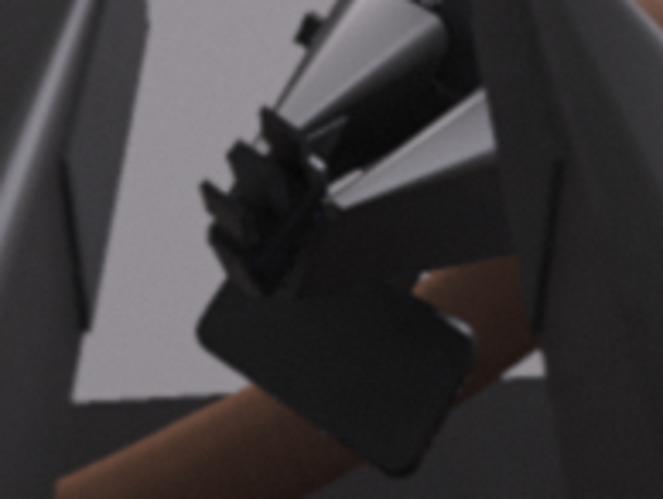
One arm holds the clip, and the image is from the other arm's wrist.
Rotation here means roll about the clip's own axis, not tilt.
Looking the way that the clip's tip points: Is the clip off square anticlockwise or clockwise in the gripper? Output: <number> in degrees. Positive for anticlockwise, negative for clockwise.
4
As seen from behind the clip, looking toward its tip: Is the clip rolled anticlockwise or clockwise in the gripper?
anticlockwise
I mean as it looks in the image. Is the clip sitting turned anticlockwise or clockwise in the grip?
clockwise
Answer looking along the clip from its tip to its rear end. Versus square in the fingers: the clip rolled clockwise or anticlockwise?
clockwise
